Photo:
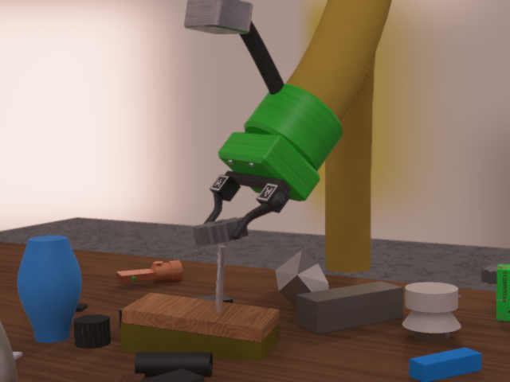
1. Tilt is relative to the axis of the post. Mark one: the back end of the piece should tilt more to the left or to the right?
right

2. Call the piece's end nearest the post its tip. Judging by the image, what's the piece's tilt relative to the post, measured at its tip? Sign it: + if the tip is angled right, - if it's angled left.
14°

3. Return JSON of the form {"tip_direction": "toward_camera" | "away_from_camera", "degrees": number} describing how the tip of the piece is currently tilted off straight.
{"tip_direction": "toward_camera", "degrees": 4}

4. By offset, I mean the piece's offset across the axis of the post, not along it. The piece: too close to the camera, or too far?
Too close

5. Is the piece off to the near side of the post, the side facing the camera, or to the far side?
near

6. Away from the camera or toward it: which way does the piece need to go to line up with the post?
away
